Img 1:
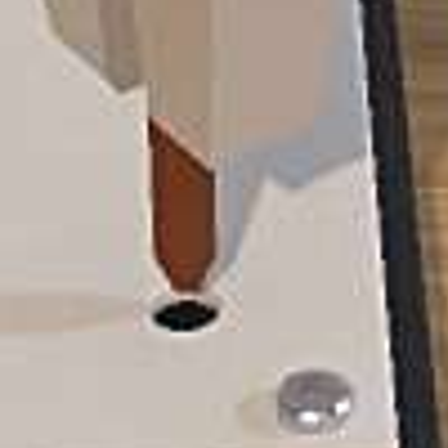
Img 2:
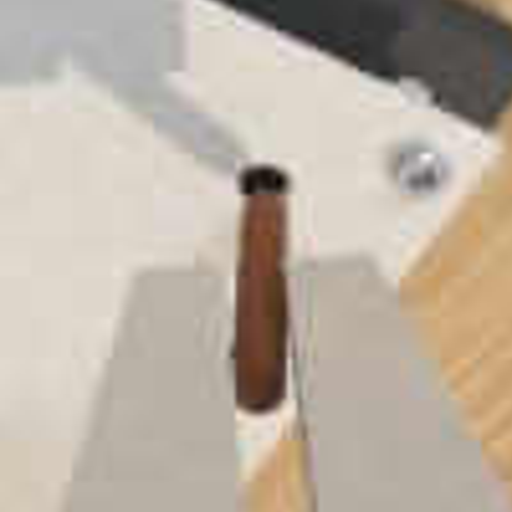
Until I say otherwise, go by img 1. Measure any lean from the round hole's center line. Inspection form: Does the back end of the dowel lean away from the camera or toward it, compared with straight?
The back end leans 7° away from the camera.
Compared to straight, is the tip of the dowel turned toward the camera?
Yes
